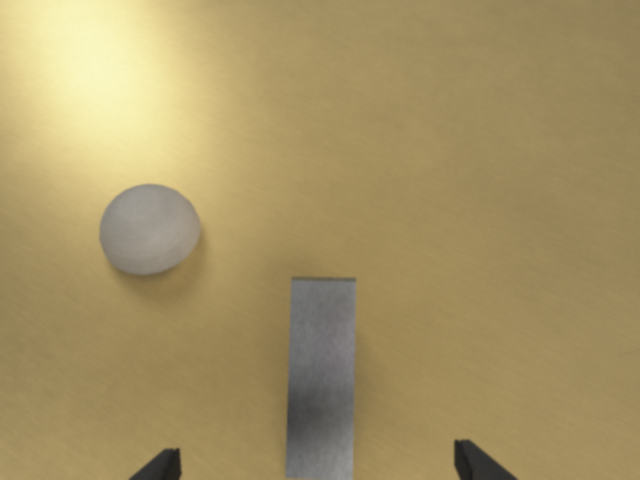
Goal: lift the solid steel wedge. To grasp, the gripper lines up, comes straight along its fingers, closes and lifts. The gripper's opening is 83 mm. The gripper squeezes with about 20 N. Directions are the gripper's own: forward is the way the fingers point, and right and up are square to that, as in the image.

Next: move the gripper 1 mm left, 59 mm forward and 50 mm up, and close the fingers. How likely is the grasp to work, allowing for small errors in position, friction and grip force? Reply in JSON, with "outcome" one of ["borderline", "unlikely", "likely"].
{"outcome": "unlikely"}

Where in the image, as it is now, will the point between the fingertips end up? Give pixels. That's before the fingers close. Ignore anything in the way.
(311, 257)

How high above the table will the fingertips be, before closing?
50 mm

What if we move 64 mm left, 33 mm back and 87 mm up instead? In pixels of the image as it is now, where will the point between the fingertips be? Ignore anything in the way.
(12, 181)
